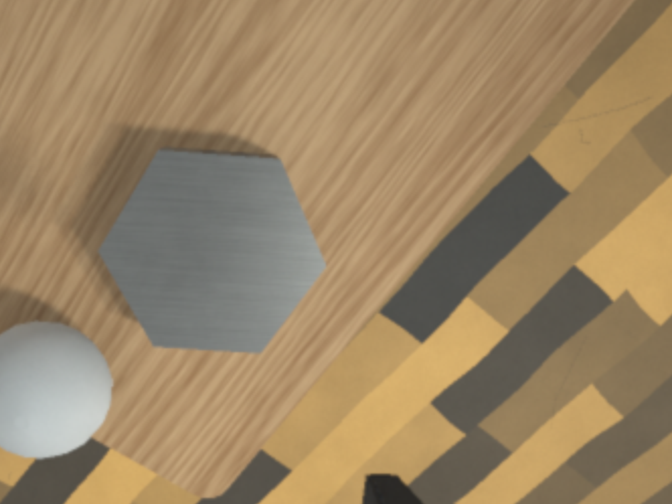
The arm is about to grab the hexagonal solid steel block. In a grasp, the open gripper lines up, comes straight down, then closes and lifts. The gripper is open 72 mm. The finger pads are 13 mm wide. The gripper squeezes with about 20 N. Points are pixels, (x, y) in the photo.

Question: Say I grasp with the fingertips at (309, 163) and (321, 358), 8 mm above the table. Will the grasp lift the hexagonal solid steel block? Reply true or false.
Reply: false
